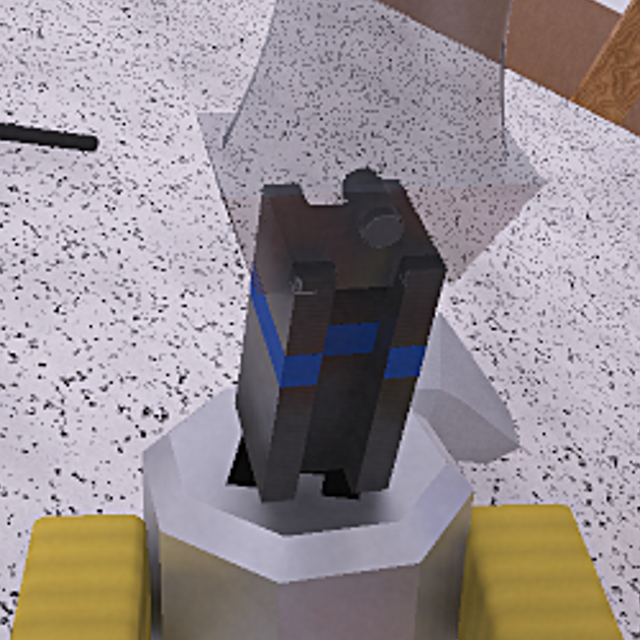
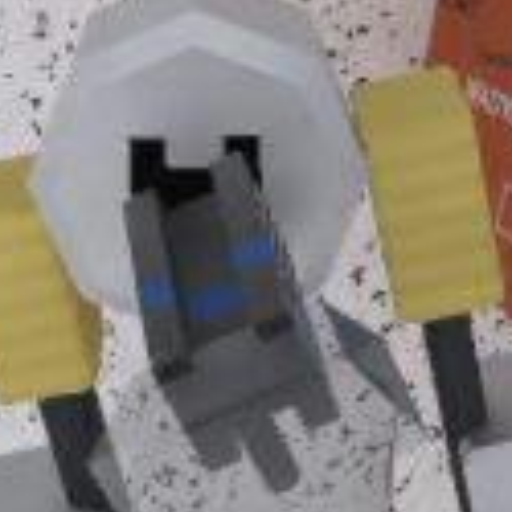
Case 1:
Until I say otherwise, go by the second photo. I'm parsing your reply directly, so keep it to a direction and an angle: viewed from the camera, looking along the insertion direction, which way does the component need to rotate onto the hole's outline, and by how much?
clockwise 23°
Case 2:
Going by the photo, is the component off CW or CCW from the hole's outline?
It's off 23° CCW.
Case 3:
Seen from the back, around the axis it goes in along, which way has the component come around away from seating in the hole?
Counterclockwise
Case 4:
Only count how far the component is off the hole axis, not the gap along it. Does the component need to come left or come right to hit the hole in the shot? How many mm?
Left, 0.9 mm
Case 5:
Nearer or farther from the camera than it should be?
farther
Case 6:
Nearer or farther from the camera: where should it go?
nearer
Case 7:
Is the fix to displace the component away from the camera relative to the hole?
No
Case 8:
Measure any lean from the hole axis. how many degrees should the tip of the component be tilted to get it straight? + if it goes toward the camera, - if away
-13°
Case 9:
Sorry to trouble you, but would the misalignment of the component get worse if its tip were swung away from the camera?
No
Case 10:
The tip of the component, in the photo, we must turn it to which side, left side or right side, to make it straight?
right
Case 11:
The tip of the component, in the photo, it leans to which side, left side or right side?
left
